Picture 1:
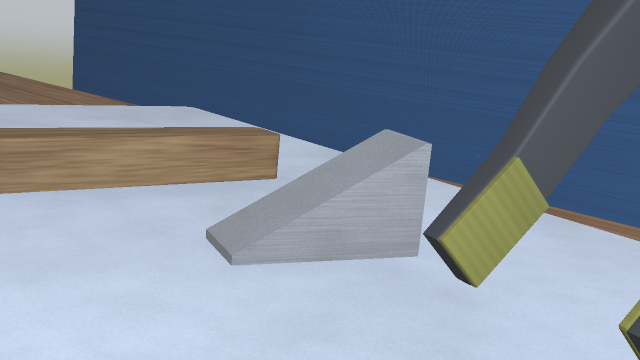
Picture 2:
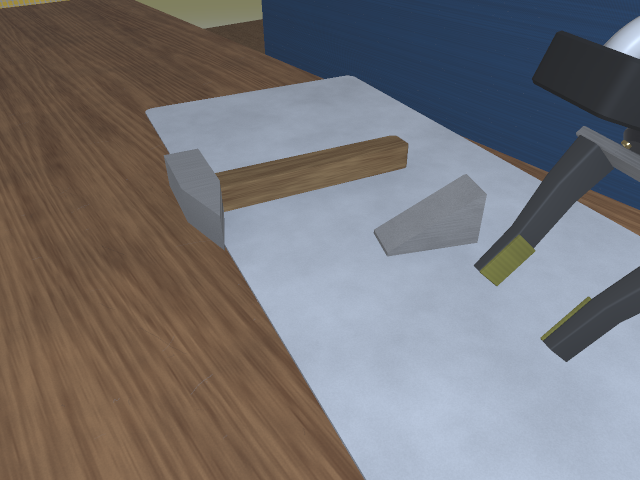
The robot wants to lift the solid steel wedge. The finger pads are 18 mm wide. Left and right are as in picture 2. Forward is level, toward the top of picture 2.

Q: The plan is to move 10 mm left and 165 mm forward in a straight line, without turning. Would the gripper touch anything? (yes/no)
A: yes
